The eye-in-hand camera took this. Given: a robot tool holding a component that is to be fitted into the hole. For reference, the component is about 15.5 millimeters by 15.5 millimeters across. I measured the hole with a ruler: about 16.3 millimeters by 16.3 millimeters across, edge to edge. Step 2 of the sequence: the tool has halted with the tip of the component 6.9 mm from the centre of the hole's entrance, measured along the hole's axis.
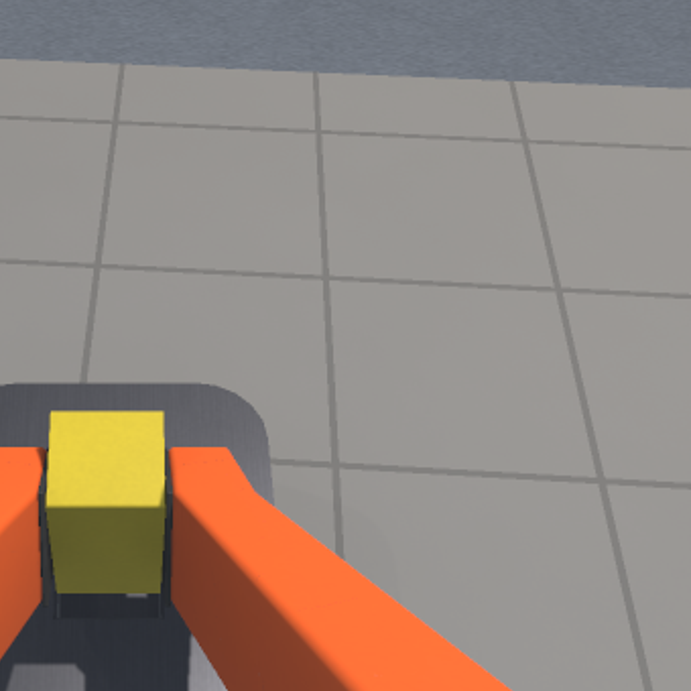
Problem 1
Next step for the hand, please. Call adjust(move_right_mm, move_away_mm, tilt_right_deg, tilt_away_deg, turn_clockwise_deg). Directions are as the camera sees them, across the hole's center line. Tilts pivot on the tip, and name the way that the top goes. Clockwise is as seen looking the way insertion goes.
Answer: adjust(0.0, 0.0, 0, 0, 0)
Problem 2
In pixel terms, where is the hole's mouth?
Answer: (109,570)
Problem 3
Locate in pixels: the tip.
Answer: (109,548)
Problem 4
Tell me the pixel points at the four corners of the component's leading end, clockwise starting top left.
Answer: (60,506), (158,506), (160,593), (56,593)
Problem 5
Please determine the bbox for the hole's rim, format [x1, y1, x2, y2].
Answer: [56, 527, 161, 616]
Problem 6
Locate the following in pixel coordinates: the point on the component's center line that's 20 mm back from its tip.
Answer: (106,475)
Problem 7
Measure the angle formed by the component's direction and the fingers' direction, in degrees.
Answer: 56°
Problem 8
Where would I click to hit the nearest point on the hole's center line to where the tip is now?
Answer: (108,548)
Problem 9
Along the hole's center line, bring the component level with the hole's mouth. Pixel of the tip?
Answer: (109,570)
